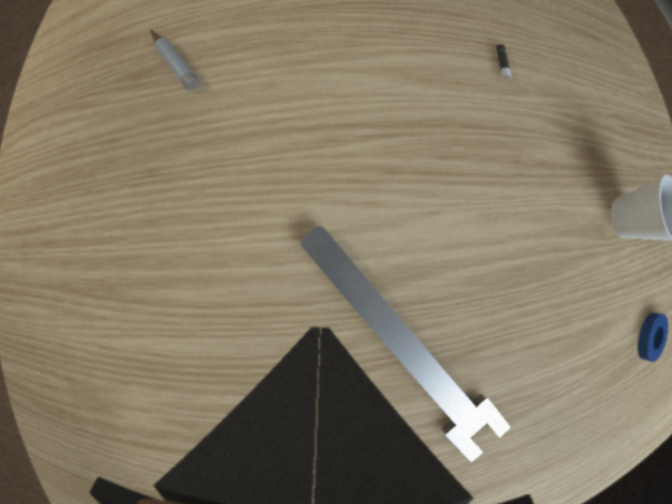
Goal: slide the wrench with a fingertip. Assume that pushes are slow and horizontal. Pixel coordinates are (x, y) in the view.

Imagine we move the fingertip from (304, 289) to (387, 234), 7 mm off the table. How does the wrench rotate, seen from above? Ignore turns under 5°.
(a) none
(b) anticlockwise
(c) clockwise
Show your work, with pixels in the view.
In the view, it goes mostly right.
The center of mass is at (422, 366).
The push's line passes above the center of mass.
Pushing right, above the center of mass, turns it clockwise.
Answer: c
